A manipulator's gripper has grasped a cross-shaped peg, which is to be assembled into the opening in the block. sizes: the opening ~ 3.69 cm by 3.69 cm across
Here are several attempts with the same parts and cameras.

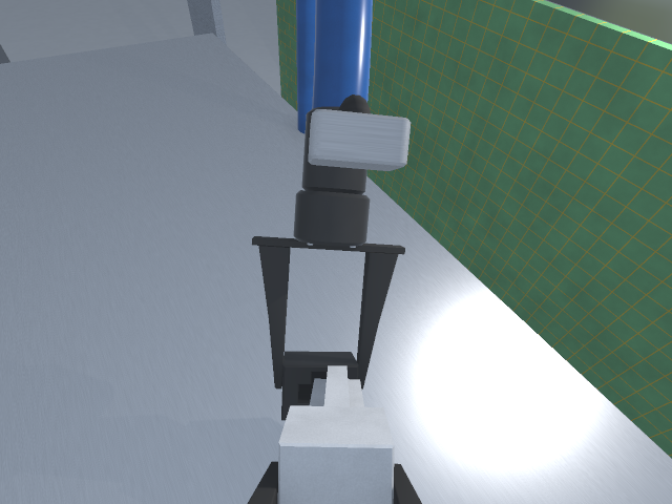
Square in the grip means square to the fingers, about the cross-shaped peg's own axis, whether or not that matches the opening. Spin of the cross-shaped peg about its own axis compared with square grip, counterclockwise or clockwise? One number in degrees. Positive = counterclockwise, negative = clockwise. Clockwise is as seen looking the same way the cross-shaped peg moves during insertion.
0
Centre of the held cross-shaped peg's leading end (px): (337, 388)
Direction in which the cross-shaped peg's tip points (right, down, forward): [0.01, -0.01, 1.00]

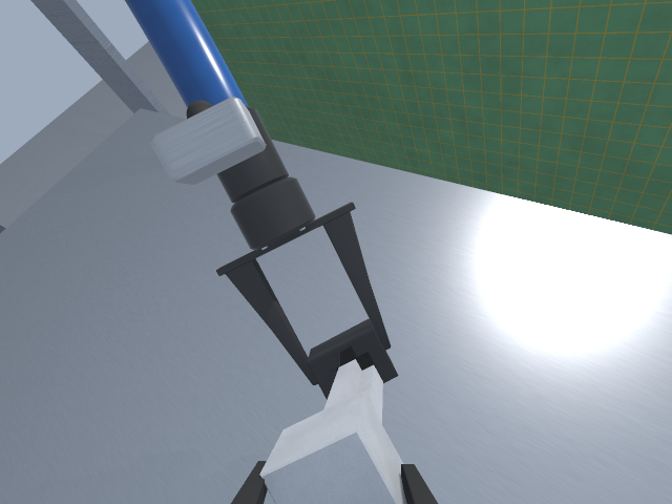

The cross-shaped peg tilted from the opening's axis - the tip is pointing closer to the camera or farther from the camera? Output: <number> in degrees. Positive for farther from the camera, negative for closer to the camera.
-1

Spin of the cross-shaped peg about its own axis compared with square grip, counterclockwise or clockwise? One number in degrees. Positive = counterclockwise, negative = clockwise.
+30
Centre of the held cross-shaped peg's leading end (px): (358, 383)
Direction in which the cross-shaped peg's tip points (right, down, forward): [0.14, -0.05, 0.99]

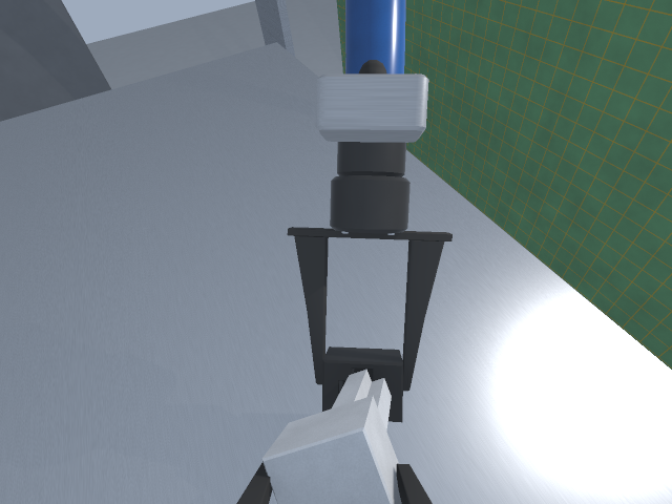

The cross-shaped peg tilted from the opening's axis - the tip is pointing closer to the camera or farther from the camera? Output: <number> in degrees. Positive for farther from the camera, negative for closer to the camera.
+1

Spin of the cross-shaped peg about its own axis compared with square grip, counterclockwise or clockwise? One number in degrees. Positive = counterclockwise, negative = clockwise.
+22
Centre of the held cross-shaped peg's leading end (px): (366, 394)
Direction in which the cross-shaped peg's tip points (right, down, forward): [0.20, 0.02, 0.98]

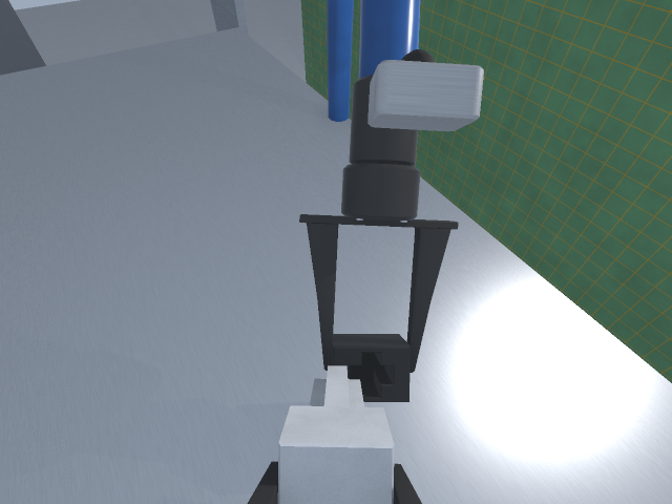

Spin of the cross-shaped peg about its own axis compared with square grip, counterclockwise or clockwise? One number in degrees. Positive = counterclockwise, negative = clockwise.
0
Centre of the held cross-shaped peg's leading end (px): (337, 388)
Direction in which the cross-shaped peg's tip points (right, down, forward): [0.01, -0.01, 1.00]

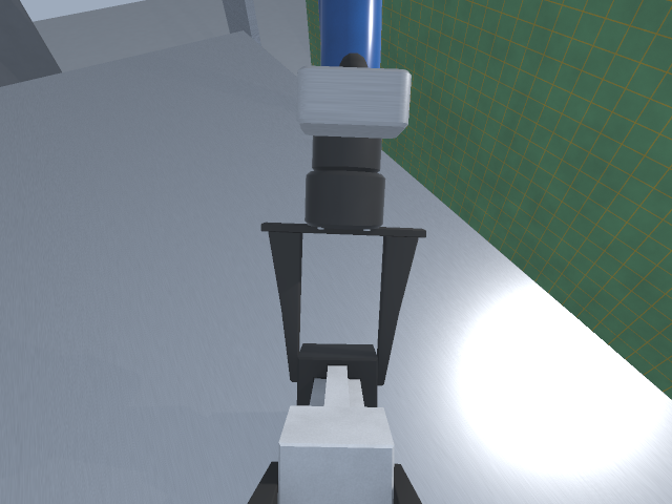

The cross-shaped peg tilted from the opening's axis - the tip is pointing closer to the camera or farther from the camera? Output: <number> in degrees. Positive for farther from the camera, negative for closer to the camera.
0

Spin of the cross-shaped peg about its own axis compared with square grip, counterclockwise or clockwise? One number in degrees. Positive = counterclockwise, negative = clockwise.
0
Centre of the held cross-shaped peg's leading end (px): (337, 388)
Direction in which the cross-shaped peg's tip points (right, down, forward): [0.01, -0.01, 1.00]

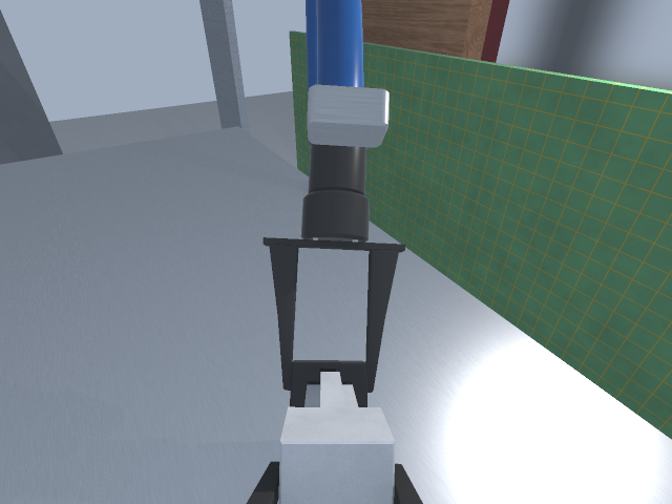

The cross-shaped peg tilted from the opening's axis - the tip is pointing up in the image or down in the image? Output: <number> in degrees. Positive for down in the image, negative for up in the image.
-12

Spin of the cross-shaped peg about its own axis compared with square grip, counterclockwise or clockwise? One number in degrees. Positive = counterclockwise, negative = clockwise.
0
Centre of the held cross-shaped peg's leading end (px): (329, 394)
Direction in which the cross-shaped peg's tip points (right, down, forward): [-0.04, 0.03, 1.00]

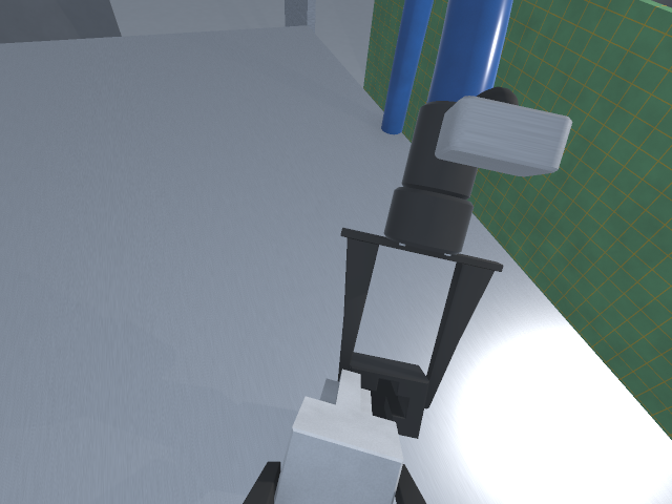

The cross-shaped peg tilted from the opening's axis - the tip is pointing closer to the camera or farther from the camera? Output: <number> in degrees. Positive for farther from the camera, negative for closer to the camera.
+2

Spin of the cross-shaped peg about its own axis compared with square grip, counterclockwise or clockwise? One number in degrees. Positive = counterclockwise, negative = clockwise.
-13
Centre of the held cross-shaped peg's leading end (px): (345, 393)
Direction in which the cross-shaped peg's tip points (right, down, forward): [0.07, 0.03, 1.00]

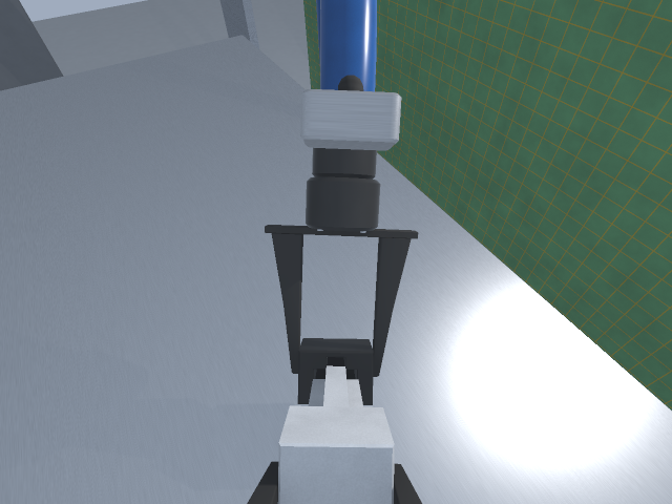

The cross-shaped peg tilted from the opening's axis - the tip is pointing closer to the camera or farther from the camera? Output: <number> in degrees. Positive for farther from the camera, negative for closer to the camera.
0

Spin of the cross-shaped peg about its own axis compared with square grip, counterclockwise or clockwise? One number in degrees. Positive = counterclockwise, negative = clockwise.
0
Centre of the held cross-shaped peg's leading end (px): (335, 388)
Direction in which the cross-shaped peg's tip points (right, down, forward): [0.00, 0.00, 1.00]
